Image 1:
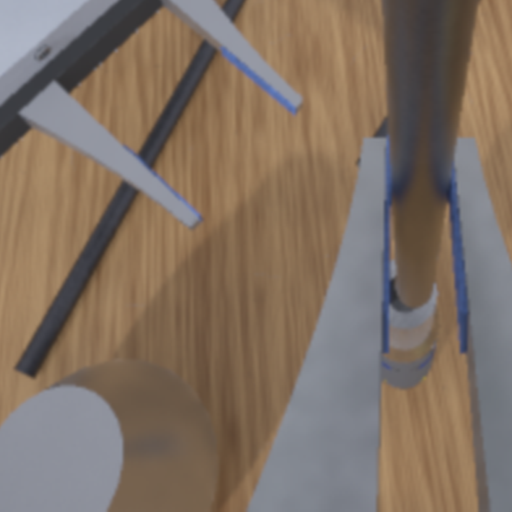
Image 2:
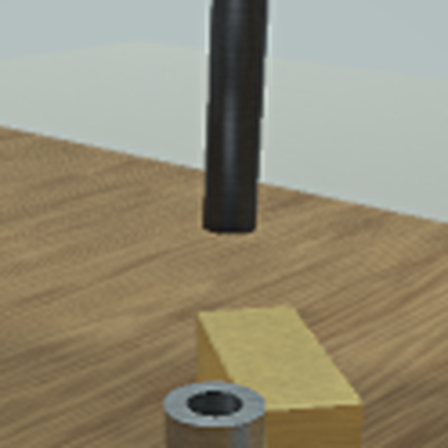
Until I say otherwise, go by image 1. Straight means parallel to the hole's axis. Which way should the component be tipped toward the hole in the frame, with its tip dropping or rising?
dropping

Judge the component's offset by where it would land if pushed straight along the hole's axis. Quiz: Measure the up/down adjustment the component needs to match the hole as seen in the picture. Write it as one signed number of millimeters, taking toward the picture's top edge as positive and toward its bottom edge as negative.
+4.1 mm

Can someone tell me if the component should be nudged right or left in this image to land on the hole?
It should be nudged left.
